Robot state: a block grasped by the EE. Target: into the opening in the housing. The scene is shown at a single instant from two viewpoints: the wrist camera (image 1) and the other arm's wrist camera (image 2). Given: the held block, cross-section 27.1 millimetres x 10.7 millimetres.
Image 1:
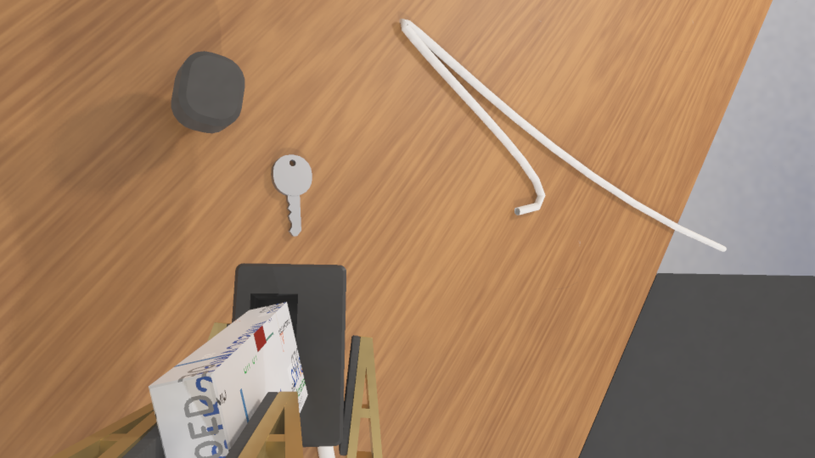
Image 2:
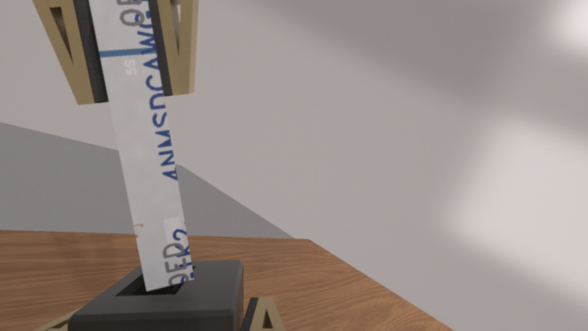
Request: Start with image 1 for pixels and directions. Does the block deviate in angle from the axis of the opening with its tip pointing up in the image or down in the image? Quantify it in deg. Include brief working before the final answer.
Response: Tip at [278, 352]
50 mm back along its center line: [225, 424]
If it were straight, that would be at [259, 354]
The difference has a component of 70.1 px down in the image
At about 5.45 px/mm, that's 70.1 / 5.45 = 12.9 mm
Its rear end leans asin(12.9 / 50) = 15° that way, so its tip points up in the image
Answer: 15° up

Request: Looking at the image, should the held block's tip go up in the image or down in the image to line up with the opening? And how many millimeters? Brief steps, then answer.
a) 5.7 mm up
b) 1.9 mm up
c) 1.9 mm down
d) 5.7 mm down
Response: Tip at [278, 352], opening at [271, 345]
Gap along the axis ≈ 4.8 mm
Pushed straight in, it lands at [280, 352]
Its miss has a component of 6.8 px down in the image
Scale that way ≈ 3.54 px/mm
Offset = 6.8 / 3.54 = 1.9 mm
Answer: b

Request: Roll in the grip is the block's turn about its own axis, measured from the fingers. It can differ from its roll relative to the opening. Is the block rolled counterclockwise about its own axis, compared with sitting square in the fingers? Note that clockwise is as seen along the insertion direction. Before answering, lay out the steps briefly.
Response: Across its tip, its midline runs from [268, 305] to [289, 398]
Square in the fingers, that would run from [279, 304] to [278, 399]
So it's rolled about 13° counterclockwise
Answer: Yes

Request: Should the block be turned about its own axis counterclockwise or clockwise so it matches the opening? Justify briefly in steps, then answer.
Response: Across its tip, its midline runs from [268, 305] to [289, 398]
Matched to the opening, that would run from [279, 304] to [278, 399]
So it's rolled about 13° counterclockwise
Answer: Clockwise

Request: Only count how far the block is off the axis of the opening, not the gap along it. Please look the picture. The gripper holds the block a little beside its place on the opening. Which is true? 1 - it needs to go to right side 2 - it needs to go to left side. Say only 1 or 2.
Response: 2

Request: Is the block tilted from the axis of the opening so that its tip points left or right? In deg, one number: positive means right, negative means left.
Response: 7

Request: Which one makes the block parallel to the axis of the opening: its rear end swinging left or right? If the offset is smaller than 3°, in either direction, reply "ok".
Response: Right
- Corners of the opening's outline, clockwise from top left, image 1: [250, 293], [298, 293], [293, 399], [244, 400]
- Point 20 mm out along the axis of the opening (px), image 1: [264, 345]
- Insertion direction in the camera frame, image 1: [-0.16, 0.22, 0.96]
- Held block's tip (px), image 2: [169, 262]
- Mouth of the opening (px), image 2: [161, 279]
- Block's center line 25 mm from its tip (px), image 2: [152, 171]
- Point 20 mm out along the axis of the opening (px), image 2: [162, 204]
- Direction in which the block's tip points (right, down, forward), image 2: [0.10, 0.97, 0.22]
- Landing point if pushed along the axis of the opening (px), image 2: [168, 280]
